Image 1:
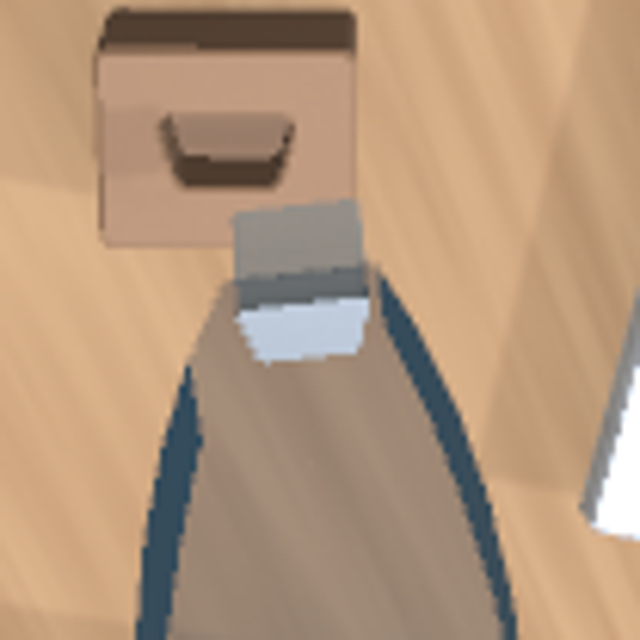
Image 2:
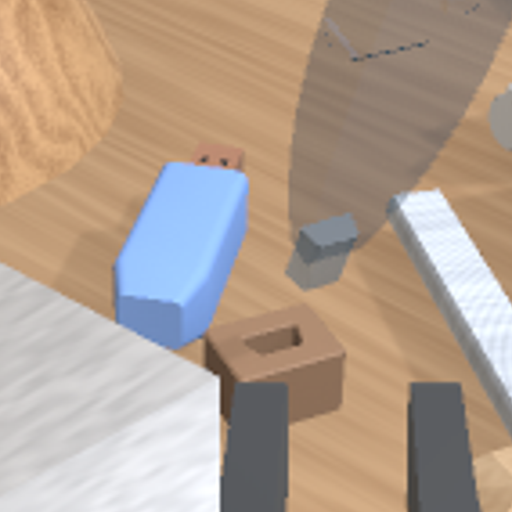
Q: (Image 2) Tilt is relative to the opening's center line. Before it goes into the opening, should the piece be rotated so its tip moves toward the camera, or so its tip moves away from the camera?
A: It should be rotated so its tip moves toward the camera.
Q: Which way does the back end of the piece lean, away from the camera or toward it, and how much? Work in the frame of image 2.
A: Toward the camera, 15 degrees.
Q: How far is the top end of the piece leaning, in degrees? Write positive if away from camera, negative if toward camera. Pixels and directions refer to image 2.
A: -15°
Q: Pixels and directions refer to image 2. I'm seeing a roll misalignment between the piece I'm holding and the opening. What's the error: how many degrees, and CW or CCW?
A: 6° CCW
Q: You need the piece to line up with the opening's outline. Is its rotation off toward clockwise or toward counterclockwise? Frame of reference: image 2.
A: It's off toward counterclockwise.
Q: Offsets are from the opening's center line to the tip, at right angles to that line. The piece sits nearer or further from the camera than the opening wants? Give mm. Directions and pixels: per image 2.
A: Further, 1 mm.
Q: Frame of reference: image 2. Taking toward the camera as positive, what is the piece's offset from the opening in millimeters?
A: -1 mm
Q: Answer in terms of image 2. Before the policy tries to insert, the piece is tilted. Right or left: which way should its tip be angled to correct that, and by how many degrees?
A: Right, 12 degrees
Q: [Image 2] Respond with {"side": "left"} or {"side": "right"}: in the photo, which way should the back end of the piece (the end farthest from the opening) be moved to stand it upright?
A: {"side": "left"}
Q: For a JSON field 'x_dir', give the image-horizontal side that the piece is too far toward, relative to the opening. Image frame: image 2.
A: right
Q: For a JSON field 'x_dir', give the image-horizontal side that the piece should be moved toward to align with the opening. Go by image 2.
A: left
